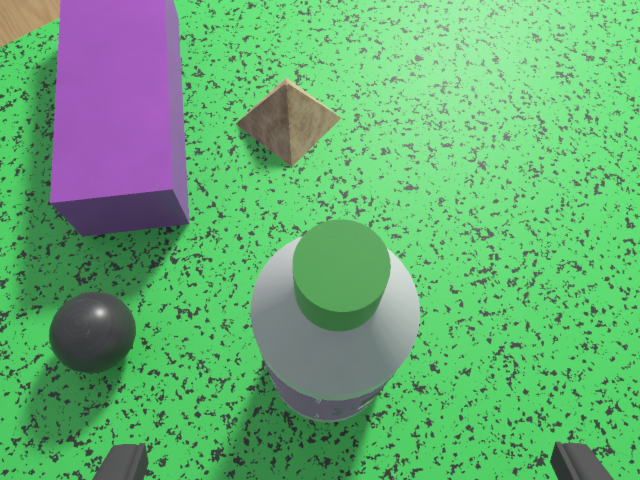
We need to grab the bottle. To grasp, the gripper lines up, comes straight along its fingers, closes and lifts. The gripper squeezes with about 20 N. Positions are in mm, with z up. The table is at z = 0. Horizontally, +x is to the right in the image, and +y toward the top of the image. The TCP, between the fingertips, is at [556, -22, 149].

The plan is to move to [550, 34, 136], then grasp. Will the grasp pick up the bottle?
Yes
